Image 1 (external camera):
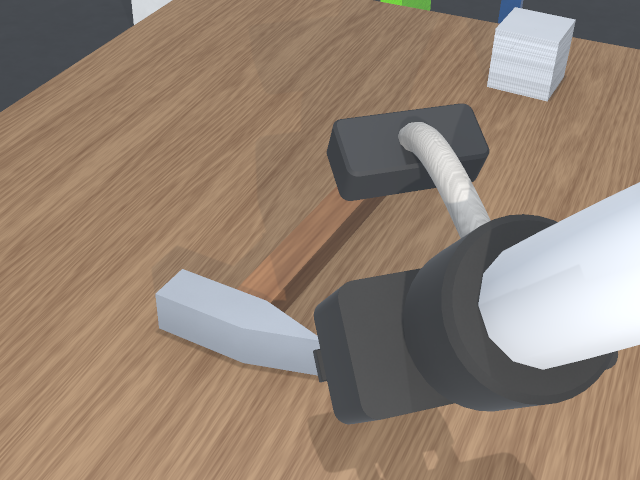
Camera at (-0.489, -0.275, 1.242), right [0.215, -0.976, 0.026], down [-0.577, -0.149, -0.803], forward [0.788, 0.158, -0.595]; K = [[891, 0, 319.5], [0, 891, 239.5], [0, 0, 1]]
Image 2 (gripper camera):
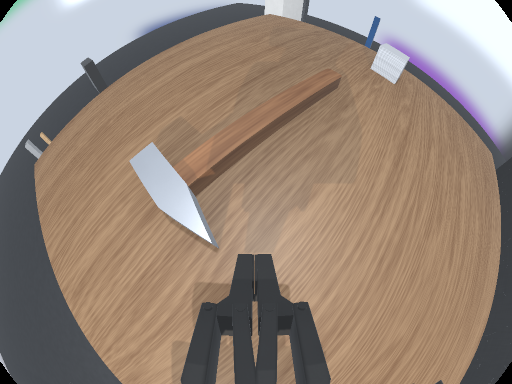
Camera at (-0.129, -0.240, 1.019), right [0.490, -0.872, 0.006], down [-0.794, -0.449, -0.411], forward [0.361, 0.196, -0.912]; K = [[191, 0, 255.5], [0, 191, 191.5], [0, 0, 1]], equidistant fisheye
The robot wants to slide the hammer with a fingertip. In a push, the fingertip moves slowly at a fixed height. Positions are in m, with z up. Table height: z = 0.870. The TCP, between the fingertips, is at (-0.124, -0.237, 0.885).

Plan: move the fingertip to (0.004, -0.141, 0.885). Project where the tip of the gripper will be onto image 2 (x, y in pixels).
(235, 103)

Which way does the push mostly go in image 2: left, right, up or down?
up

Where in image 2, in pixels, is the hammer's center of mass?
(184, 175)

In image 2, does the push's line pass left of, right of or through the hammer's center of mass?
Right of it

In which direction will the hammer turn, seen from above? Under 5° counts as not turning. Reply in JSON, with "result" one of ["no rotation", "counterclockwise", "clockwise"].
{"result": "counterclockwise"}
